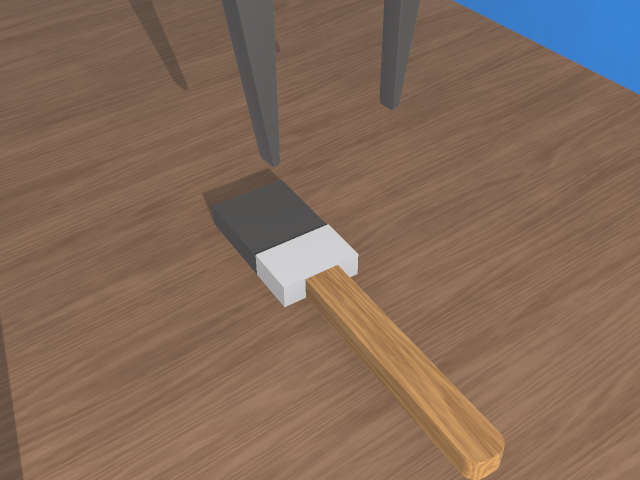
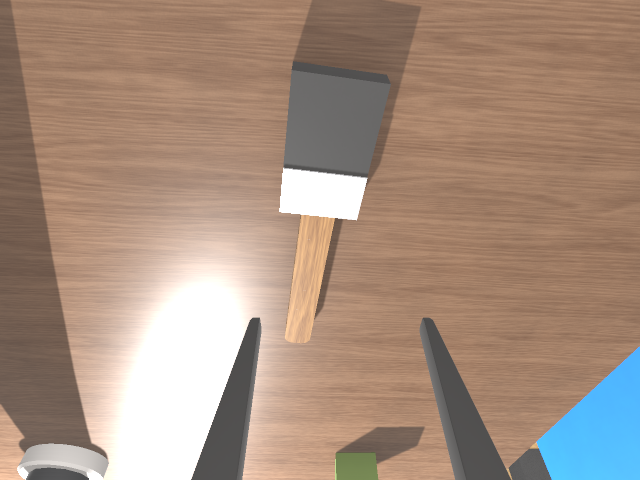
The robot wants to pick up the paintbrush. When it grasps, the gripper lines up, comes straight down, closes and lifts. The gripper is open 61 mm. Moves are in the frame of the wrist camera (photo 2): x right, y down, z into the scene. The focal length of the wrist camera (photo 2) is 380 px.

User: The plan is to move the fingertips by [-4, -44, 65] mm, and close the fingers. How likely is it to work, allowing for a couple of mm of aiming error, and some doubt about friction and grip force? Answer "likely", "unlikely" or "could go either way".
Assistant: likely

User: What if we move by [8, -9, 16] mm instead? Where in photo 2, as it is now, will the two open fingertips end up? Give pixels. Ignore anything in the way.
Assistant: [286, 293] and [430, 293]

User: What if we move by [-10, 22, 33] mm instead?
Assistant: [249, 354] and [380, 354]

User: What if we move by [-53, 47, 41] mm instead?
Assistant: [166, 401] and [291, 400]

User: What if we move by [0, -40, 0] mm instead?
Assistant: [260, 218] and [420, 219]
